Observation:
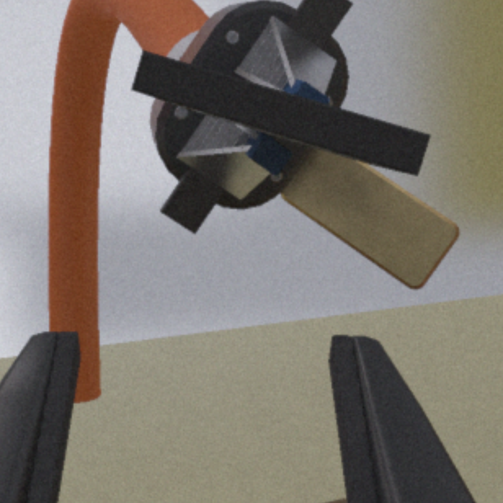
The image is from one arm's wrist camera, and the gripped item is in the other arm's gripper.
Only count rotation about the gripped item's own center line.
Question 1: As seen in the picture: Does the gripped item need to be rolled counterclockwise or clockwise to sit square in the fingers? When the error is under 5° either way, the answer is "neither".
clockwise
